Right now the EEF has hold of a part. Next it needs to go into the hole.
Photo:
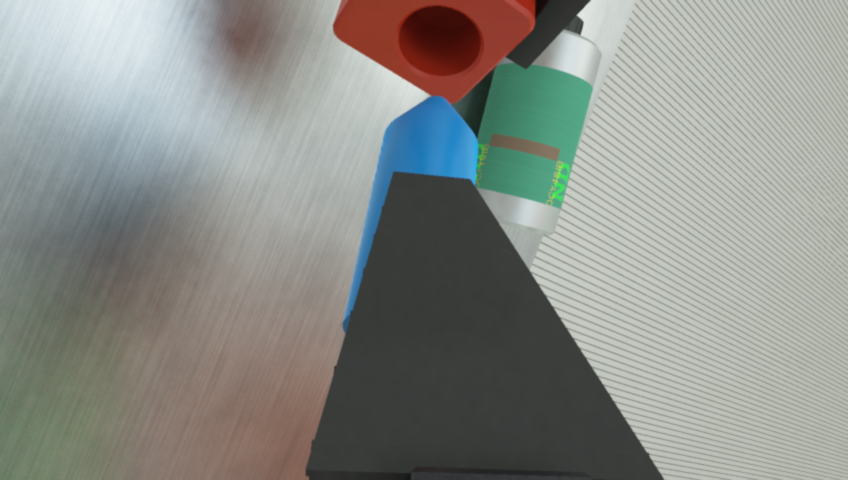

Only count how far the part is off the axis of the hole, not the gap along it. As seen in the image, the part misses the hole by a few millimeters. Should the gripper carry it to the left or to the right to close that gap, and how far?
To the left, 1.8 mm

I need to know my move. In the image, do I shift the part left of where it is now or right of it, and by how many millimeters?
Left of it, 1.8 mm

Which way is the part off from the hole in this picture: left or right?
right

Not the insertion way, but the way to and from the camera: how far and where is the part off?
2.1 mm too close to the camera

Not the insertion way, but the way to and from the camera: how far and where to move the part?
2.1 mm farther from the camera
